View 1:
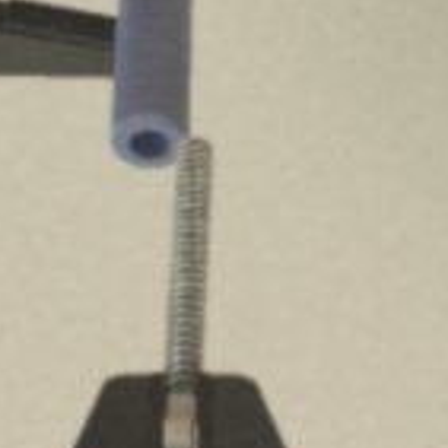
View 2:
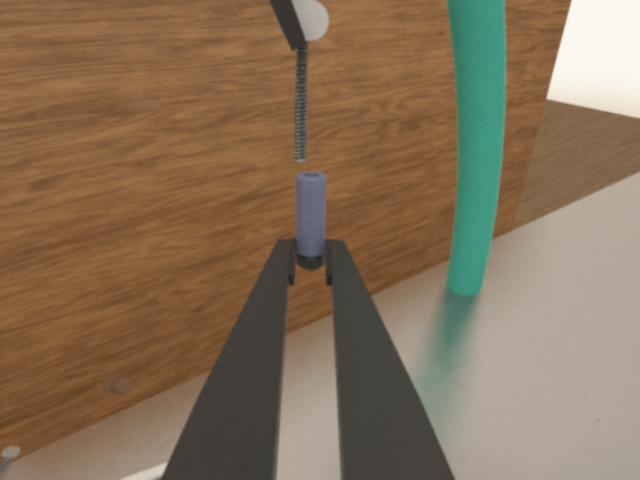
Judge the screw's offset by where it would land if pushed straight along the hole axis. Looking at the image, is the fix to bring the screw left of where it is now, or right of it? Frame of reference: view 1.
The fix is to bring it left.
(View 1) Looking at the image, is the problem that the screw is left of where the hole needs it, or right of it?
It's right of it.
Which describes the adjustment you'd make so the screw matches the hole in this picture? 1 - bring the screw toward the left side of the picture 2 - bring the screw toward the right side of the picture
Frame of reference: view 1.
1
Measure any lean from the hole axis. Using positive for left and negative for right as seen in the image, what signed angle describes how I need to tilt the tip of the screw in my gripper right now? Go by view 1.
2°
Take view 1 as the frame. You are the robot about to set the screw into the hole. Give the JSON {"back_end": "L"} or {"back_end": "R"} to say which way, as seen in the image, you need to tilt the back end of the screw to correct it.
{"back_end": "R"}
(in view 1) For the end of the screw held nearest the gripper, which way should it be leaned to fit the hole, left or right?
right
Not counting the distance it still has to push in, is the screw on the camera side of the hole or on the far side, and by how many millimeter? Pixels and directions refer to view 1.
On the camera side, 3.3 mm.
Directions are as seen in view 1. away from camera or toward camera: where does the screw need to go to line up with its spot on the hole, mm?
away from camera, 3.3 mm
